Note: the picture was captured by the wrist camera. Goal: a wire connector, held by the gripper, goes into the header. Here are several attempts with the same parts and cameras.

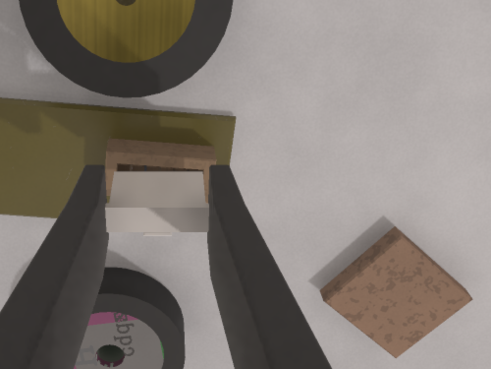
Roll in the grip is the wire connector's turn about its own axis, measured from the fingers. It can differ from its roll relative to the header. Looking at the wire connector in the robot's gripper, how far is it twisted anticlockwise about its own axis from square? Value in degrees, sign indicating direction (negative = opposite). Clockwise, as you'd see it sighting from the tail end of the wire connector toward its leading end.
0.0

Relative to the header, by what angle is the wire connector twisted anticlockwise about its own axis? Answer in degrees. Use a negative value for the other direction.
4.9

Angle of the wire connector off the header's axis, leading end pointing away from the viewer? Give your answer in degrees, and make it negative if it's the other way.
-3.5

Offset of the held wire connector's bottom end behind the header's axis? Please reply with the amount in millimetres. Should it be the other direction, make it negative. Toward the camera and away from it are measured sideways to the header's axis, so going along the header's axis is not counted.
-2

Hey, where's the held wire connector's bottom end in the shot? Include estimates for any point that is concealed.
x=158, y=182

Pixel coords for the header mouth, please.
x=159, y=178

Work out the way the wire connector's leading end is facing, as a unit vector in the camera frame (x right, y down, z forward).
[0.00, -0.51, 0.86]

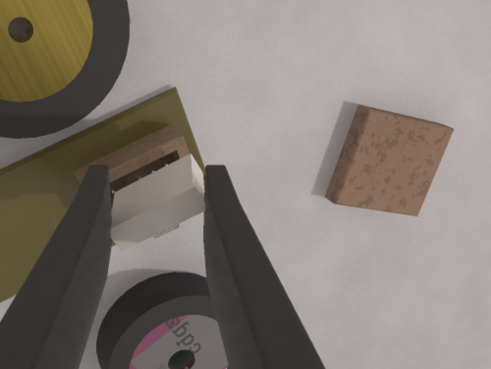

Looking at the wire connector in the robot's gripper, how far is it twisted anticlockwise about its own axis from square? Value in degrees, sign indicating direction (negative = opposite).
29.9

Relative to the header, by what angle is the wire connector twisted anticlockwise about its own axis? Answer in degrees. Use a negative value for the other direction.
10.7

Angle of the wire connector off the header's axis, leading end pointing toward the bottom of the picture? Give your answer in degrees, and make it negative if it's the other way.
-6.1

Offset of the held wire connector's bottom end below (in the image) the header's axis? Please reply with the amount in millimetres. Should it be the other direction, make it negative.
-1

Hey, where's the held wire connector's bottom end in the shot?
x=158, y=182

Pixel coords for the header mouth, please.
x=141, y=180

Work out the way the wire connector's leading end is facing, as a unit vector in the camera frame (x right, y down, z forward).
[0.00, -0.51, 0.86]

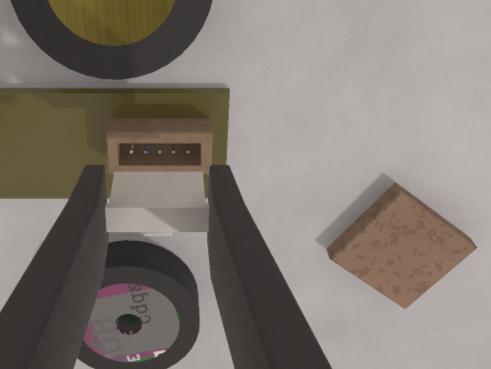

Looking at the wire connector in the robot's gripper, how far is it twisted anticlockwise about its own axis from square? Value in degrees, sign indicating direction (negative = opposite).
0.0

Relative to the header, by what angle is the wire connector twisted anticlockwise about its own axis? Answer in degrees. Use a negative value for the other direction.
0.0

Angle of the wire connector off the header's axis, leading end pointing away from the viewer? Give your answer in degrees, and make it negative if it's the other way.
0.0

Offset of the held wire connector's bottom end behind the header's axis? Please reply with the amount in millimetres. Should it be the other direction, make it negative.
0

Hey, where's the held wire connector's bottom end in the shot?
x=158, y=182

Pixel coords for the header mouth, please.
x=159, y=154

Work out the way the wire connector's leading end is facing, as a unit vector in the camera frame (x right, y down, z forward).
[0.00, -0.51, 0.86]

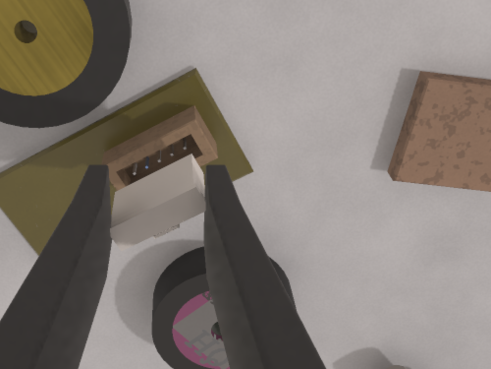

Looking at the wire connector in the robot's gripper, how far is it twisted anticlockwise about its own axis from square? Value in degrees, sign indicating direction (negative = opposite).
29.3

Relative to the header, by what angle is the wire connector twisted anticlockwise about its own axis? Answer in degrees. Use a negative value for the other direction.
0.0

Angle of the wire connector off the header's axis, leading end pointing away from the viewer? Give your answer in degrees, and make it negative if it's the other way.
0.0

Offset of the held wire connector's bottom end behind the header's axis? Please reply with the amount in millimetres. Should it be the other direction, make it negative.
0

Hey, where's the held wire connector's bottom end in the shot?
x=158, y=182

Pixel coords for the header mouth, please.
x=159, y=163

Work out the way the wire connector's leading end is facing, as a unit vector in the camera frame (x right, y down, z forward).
[0.00, -0.51, 0.86]

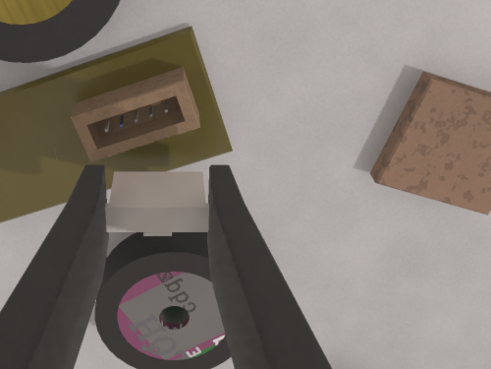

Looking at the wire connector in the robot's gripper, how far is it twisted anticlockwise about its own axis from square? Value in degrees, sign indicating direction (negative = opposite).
0.0

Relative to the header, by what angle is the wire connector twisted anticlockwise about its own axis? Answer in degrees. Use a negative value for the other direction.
-19.1

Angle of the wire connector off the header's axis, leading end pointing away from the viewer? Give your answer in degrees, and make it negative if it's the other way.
-0.1

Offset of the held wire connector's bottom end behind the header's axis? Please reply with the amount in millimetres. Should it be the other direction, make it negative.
17

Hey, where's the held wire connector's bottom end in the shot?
x=158, y=182

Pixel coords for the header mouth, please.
x=135, y=123

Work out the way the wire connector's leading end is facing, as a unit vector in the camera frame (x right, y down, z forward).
[0.00, -0.51, 0.86]

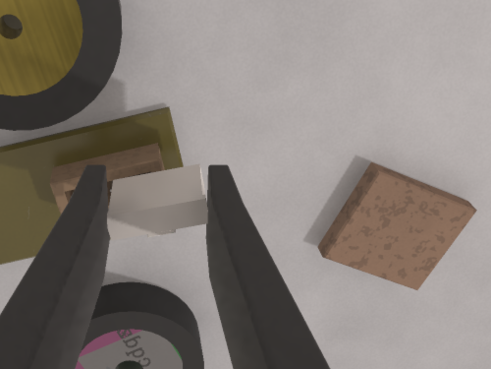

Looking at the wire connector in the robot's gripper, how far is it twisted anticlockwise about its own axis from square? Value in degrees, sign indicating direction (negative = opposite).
11.9

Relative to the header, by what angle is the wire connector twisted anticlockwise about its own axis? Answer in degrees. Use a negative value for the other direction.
-0.7

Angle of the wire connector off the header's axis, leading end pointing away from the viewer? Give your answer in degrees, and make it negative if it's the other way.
-1.0

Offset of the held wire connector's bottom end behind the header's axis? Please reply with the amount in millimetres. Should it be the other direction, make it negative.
-4

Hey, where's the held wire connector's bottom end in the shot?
x=158, y=182

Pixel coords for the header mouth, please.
x=111, y=193

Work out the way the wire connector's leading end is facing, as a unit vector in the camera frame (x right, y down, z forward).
[0.00, -0.51, 0.86]

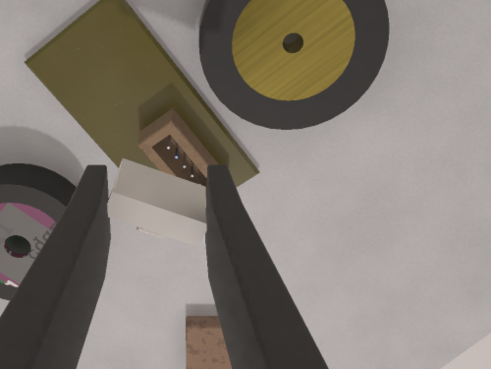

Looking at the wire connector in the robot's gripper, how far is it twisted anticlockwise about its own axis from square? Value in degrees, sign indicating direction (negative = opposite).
-20.3

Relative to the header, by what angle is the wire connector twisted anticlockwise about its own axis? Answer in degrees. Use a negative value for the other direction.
32.0

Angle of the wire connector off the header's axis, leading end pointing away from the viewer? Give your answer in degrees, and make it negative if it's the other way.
0.0

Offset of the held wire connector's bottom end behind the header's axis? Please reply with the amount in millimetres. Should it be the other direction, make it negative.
-11

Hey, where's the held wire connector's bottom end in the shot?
x=160, y=182

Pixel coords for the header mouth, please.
x=184, y=168

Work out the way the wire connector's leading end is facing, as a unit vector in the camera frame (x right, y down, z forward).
[0.04, -0.50, 0.86]

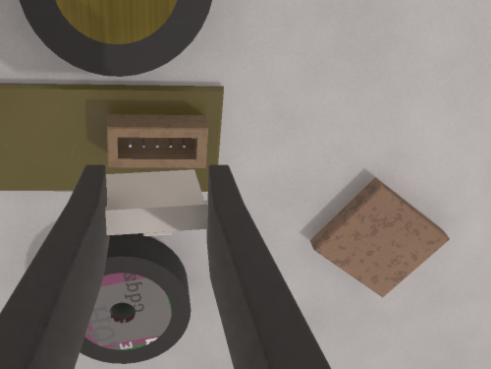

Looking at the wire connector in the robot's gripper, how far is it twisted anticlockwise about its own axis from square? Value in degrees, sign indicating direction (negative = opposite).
0.0

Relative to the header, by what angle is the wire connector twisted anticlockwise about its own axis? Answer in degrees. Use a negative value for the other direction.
1.9

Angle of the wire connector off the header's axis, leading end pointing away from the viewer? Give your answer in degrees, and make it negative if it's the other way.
-0.2

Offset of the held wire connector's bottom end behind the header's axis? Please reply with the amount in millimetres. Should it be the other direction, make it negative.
-3

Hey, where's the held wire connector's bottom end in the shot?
x=150, y=182

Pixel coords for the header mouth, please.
x=157, y=148

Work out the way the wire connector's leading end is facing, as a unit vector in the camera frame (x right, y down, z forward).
[-0.12, -0.50, 0.86]
